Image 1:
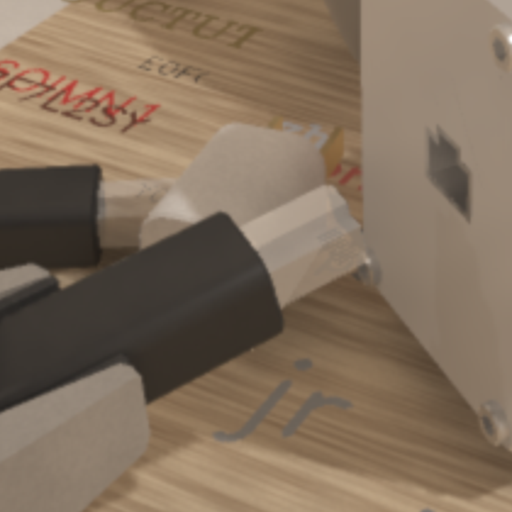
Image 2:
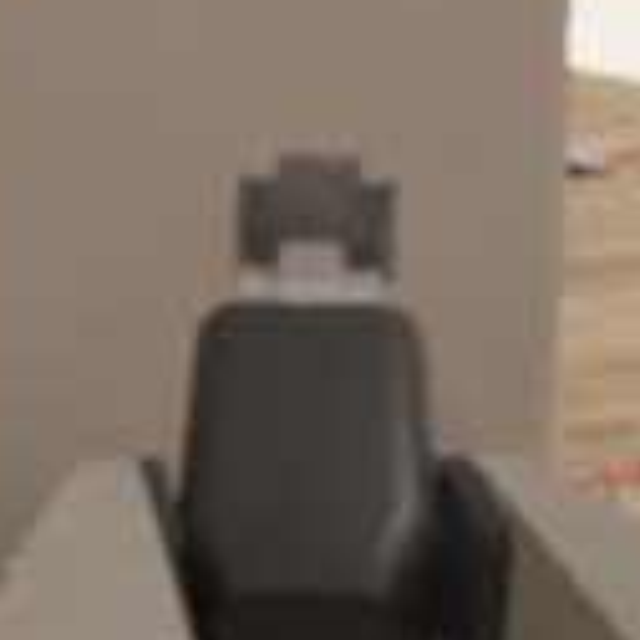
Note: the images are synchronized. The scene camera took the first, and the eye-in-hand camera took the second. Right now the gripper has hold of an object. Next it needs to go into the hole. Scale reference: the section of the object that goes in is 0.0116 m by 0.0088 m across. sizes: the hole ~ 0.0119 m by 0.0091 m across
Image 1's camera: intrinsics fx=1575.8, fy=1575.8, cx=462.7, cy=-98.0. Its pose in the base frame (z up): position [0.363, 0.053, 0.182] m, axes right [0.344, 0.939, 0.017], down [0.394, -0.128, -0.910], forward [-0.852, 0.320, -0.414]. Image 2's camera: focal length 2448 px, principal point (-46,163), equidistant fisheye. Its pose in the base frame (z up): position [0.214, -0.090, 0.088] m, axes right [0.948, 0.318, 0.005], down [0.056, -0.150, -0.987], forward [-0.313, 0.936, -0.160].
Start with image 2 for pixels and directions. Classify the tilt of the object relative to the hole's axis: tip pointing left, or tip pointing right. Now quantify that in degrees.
left, 1°
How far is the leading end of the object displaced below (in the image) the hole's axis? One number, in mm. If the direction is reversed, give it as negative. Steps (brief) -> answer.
Tip at (309,305), hole at (316,230)
Gap along the axis ≈ 16.6 mm
Pushed straight in, it lands at (313,265)
Its miss has a component of 34.3 px down in the image
Scale that way ≈ 11.17 px/mm
Offset = 34.3 / 11.17 = 3.1 mm
Final answer: 3.1
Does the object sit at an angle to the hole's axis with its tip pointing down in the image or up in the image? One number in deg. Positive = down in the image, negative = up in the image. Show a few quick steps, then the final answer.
Tip at (309,305)
50 mm back along its center line: (304,620)
If it were straight, that would be at (294,477)
The difference has a component of 147.1 px down in the image
At about 15.18 px/mm, that's 147.1 / 15.18 = 9.7 mm
Its back end leans asin(9.7 / 50) = 11° that way, so its tip points up in the image
Final answer: -11
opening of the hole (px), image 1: (448,174)
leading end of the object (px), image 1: (347,221)
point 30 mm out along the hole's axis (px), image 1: (260,231)
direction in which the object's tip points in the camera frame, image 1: [0.85, -0.37, 0.38]
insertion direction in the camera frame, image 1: [0.87, -0.19, 0.45]
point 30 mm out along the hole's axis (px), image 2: (310,303)
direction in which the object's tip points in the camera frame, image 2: [0.14, -0.35, 0.93]
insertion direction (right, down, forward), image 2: [0.16, -0.16, 0.97]
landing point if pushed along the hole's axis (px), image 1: (447,190)
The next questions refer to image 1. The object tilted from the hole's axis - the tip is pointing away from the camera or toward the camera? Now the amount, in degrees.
toward, 6°
